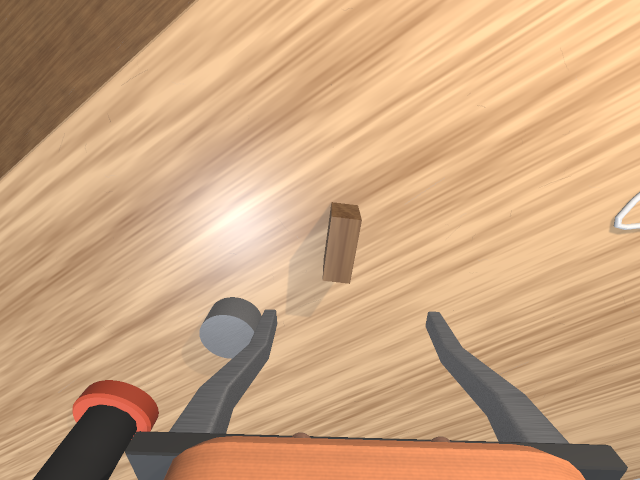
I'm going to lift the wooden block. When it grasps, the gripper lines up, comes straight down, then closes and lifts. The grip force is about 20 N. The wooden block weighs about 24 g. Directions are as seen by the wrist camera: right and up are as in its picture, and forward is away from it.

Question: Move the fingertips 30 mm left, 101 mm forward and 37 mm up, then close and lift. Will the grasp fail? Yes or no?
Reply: Yes
